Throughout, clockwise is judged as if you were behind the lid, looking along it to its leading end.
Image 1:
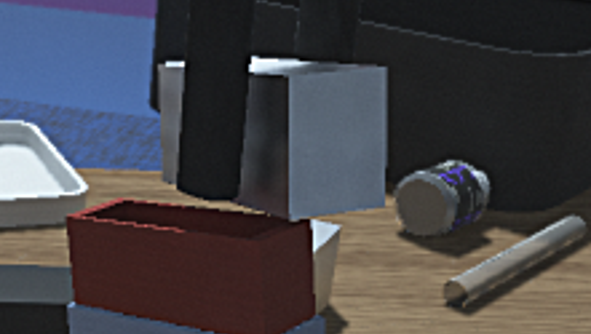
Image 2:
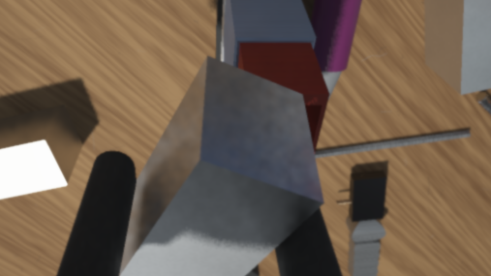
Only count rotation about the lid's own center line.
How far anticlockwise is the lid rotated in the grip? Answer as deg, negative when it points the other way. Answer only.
-24
